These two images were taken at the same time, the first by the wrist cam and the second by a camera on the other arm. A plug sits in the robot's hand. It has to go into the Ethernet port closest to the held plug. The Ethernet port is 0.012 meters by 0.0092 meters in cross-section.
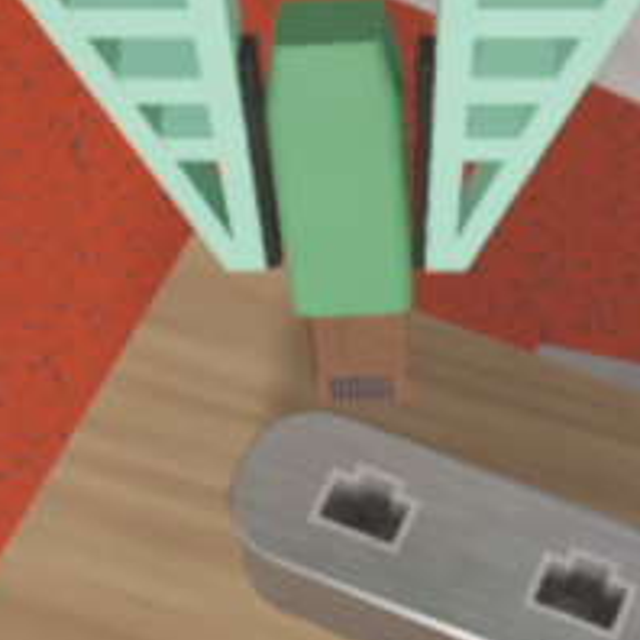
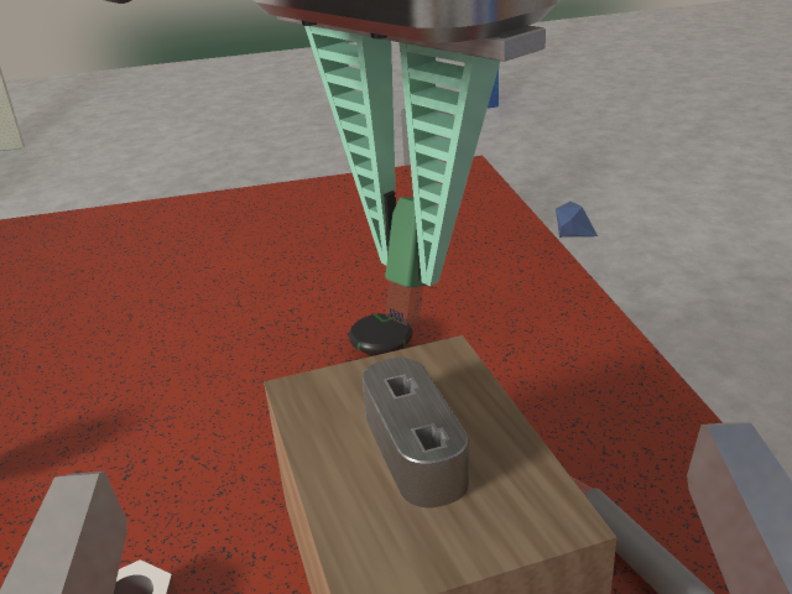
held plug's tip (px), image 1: (363, 383)
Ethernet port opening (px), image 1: (364, 510)
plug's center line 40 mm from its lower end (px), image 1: (333, 80)
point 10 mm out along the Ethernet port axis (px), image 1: (363, 479)
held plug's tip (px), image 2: (402, 319)
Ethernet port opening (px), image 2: (399, 386)
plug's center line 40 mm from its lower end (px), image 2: (415, 215)
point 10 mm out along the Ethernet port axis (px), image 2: (398, 365)
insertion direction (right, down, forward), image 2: [0.07, 0.86, 0.51]
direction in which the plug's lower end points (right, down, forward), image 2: [-0.12, 0.95, 0.28]
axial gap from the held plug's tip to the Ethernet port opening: 29 mm
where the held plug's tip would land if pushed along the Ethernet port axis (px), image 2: (406, 383)
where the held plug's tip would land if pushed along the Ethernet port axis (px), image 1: (366, 490)
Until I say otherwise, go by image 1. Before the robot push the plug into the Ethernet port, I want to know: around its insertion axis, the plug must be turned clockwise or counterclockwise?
Clockwise
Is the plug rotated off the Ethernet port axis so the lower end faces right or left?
right
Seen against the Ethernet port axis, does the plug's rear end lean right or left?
left
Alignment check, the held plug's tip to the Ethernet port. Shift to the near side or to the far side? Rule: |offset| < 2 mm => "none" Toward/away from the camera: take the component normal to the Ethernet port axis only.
near side
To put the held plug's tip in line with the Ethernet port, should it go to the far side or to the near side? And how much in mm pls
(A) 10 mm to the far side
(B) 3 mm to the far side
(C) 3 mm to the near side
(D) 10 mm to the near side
C
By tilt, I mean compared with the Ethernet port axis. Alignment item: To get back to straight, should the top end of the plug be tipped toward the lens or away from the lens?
The top end should be tipped 17.1° toward the lens.
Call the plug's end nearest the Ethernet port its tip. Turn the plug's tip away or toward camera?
away
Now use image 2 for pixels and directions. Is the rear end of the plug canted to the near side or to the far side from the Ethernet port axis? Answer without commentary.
far side
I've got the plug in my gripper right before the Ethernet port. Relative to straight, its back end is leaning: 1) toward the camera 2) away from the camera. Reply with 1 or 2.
2
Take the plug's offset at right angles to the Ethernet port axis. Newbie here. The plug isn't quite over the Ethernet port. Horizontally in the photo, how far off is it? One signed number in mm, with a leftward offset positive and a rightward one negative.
-3 mm
